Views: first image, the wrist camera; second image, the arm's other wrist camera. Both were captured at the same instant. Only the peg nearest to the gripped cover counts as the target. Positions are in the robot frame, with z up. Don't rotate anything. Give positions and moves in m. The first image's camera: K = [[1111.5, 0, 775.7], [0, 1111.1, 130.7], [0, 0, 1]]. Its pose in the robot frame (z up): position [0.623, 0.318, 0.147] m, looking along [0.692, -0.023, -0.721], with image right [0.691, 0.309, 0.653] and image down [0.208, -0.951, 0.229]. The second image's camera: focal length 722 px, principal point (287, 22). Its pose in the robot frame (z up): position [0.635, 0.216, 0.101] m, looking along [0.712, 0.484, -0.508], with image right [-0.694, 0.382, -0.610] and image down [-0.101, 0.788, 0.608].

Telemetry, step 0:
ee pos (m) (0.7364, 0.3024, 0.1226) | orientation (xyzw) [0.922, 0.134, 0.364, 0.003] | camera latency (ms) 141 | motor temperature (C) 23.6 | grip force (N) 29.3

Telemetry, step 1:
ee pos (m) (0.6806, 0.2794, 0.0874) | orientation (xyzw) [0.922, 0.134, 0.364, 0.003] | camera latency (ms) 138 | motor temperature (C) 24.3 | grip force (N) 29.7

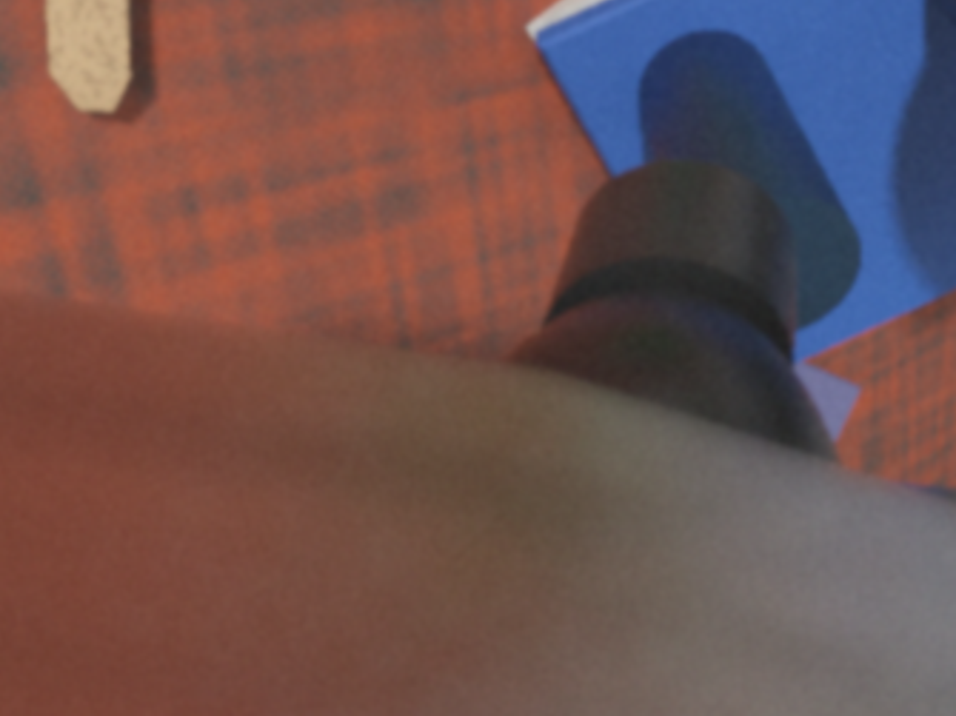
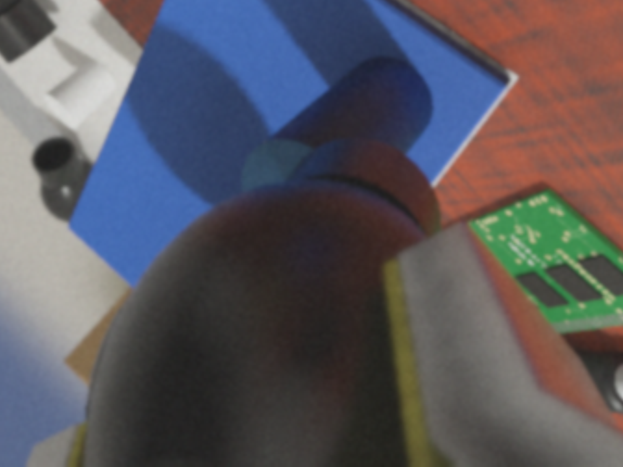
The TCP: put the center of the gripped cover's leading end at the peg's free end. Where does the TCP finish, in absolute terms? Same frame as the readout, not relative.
(0.6947, 0.2797, 0.0884)
